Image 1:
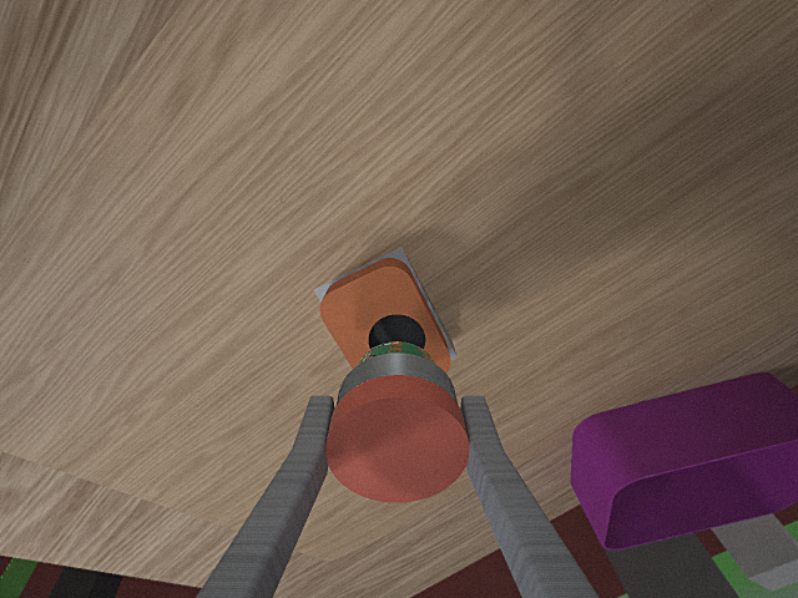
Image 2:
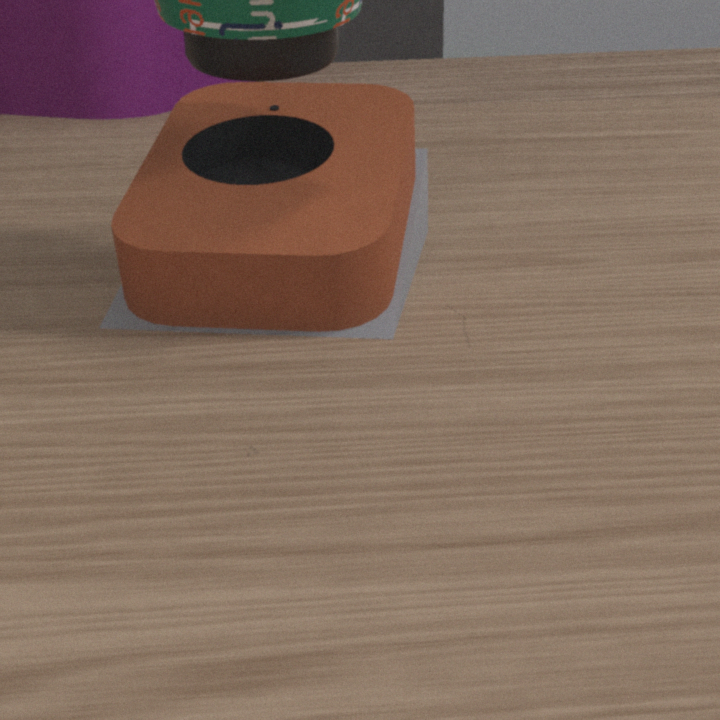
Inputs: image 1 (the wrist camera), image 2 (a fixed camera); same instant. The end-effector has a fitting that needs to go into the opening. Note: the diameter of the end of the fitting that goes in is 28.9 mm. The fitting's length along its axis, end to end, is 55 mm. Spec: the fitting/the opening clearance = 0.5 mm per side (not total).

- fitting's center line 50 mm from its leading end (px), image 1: (397, 443)
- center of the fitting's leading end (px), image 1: (396, 364)

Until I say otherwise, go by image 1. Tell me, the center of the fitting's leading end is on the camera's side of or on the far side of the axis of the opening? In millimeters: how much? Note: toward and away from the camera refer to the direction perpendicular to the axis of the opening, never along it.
far side, 3.7 mm

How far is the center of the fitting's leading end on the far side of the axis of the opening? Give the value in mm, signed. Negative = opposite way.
3.7
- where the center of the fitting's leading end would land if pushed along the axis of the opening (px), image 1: (396, 347)
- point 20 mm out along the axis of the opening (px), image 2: (248, 51)
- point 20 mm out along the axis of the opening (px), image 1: (396, 359)

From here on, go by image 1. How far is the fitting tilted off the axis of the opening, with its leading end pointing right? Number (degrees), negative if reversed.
-1
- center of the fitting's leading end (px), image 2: (262, 56)
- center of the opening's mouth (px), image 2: (258, 148)
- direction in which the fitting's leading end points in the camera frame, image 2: [0.00, 0.85, 0.53]
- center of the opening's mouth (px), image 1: (396, 340)

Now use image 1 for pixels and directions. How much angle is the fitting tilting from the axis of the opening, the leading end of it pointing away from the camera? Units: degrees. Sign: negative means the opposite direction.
-5
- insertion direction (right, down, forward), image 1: [0.00, -0.36, 0.93]
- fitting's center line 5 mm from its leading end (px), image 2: (261, 30)
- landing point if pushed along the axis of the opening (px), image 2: (270, 140)

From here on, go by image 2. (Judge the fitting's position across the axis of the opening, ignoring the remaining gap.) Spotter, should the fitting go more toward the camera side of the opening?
Yes

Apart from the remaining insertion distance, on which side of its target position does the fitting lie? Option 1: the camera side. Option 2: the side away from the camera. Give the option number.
2
